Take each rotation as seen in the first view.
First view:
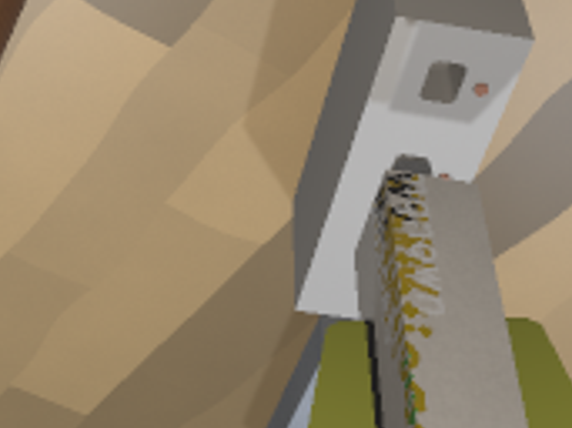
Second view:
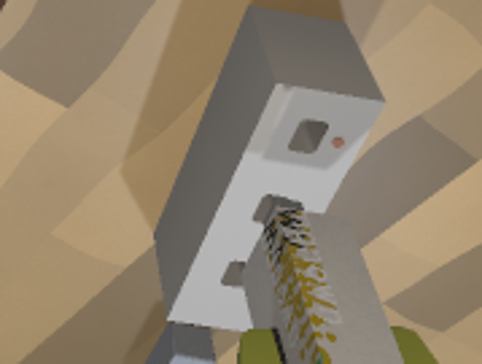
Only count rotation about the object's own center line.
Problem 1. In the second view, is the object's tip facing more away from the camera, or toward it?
Away
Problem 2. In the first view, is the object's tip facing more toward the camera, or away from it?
Away
